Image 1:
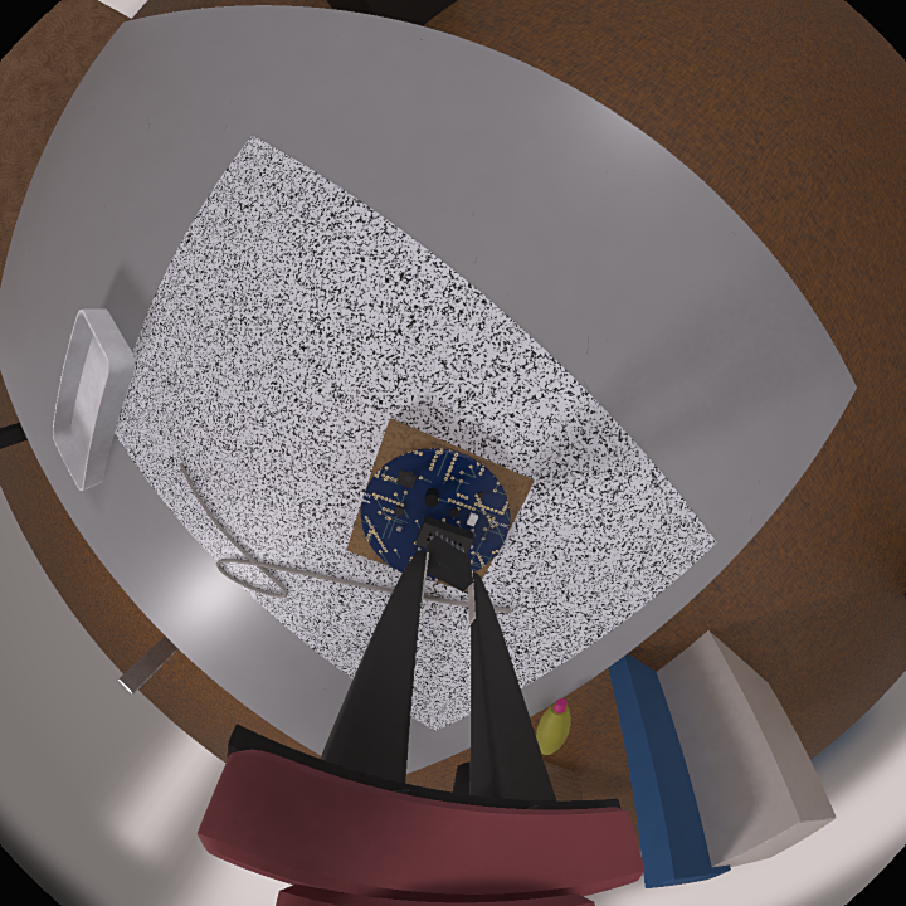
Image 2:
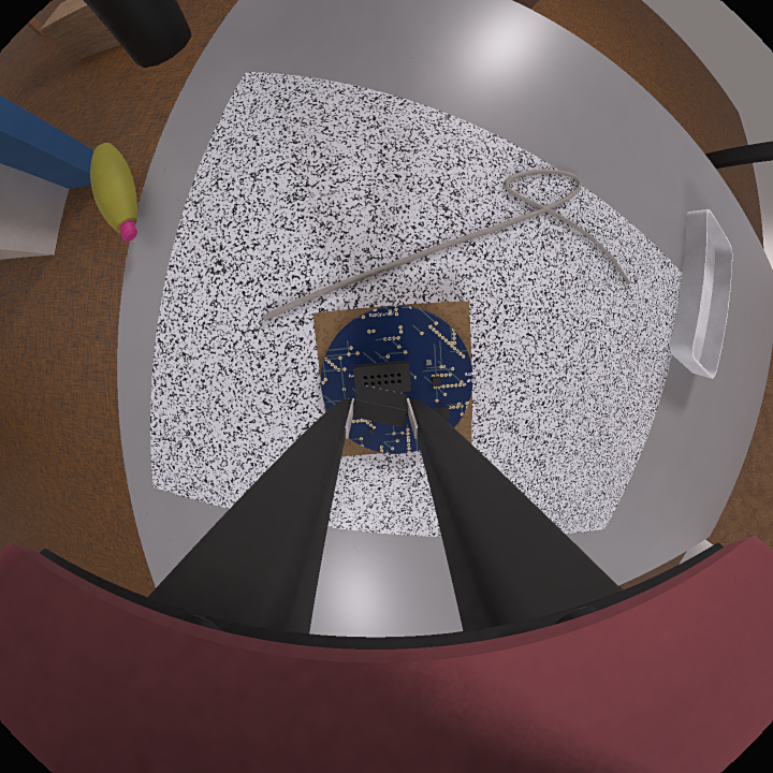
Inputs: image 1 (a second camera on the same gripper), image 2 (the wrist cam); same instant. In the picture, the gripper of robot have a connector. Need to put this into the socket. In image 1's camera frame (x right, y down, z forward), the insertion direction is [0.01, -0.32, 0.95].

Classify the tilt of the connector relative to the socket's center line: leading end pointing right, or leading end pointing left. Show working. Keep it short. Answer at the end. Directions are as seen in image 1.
Leading end at (447, 542)
20 mm back along its center line: (449, 565)
If it were straight, that would be at (446, 564)
The difference has a component of 2.5 px right
At about 2.06 px/mm, that's 2.5 / 2.06 = 1.2 mm
Its rear end leans asin(1.2 / 20) = 3° that way, so its leading end points left
=> Left
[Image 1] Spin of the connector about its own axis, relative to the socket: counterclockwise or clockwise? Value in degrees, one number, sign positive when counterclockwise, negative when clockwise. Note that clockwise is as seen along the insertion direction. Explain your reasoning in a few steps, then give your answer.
Across its leading end, its midline runs from (434, 534) to (460, 550)
Matched to the socket, that would run from (432, 538) to (462, 547)
So it's rolled about 17° clockwise
=> -17
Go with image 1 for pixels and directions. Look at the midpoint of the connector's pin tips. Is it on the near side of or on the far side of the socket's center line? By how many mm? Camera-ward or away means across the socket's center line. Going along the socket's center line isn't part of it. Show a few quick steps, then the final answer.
Image 1: leading end at (447, 542), socket at (444, 542)
Image 2: leading end at (383, 393), socket at (382, 379)
Let g be the gap along the axis, d the offset away from image 1's camera, and s the offset to the right in image 1
s ≈ 1.8 mm
In image 1 it looks 0.2 mm out along the axis: 0.53 g + 0.84 d - 0.01 s = 0.2
In image 2 it looks 6.8 mm out along the axis: 0.23 g - 0.91 d + 0.34 s = 6.8
Solving: g = 8.0 mm, d = -4.8 mm
=> 4.8 mm to the near side
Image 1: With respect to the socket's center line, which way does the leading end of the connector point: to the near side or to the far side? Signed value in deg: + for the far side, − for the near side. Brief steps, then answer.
Leading end at (447, 542)
20 mm back along its center line: (449, 565)
If it were straight, that would be at (446, 564)
The difference has a component of 0.5 px to the far side
At about 1.65 px/mm, that's 0.5 / 1.65 = 0.3 mm
Its rear end leans asin(0.3 / 20) = 1° that way, so its leading end points to the near side
=> -1
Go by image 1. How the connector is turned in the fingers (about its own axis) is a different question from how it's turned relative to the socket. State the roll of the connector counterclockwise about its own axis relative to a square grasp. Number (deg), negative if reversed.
-11
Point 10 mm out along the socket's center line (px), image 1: (443, 552)
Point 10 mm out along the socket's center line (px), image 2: (382, 384)
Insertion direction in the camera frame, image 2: [-0.03, -0.25, 0.97]
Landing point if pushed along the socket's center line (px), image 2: (382, 389)
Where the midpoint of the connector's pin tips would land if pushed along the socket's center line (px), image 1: (447, 535)
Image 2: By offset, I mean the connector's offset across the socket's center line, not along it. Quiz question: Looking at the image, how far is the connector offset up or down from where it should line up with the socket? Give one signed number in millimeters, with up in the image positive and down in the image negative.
-5.1 mm
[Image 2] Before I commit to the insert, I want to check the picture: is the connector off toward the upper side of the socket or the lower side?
It's off toward the lower side in the picture.
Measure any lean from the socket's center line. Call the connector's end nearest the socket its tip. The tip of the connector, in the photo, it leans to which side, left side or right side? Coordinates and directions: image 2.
right
